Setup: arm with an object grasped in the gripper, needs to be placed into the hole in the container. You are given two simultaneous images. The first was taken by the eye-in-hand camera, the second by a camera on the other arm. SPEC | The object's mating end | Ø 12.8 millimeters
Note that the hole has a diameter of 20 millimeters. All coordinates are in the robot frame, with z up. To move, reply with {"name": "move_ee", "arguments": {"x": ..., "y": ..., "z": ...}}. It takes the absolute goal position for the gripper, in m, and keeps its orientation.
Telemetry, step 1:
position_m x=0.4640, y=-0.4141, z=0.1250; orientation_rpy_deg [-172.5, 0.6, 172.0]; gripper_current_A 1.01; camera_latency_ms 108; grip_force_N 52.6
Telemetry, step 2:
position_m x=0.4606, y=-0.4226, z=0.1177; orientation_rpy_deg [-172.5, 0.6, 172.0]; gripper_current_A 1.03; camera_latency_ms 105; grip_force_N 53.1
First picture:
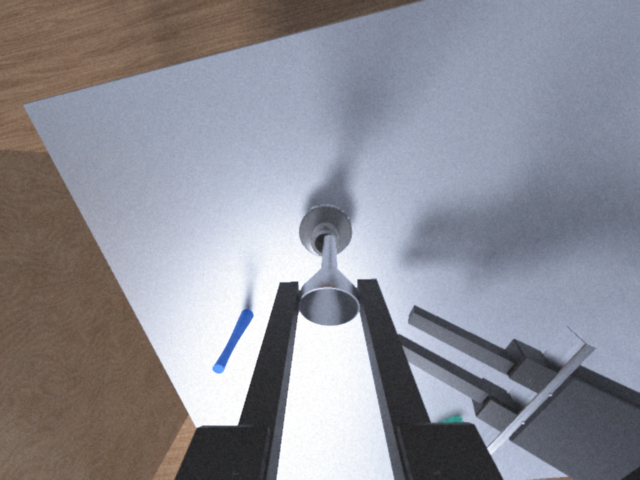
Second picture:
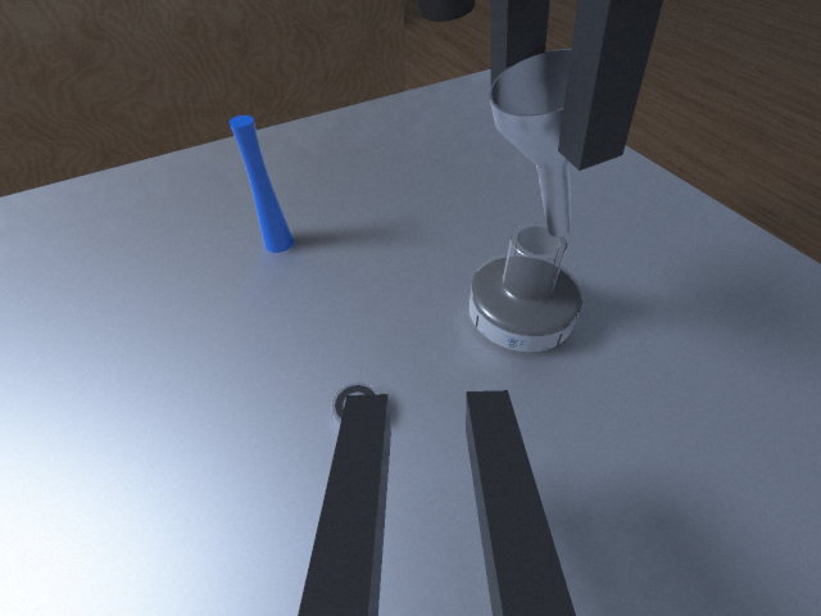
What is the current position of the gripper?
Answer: x=0.4606, y=-0.4226, z=0.1177
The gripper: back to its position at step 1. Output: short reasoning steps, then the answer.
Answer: Now at x=0.4606, y=-0.4226, z=0.1177
Move by x=0.0034, y=0.0085, z=0.0073
x: 0.4606 + 0.0034 = 0.4640
y: -0.4226 + 0.0085 = -0.4141
z: 0.1177 + 0.0073 = 0.1250
So: {"name": "move_ee", "arguments": {"x": 0.4640, "y": -0.4141, "z": 0.1250}}
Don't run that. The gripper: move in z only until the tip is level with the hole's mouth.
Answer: {"name": "move_ee", "arguments": {"x": 0.4606, "y": -0.4226, "z": 0.1094}}
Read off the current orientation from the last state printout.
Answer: [-172.5, 0.6, 172.0]
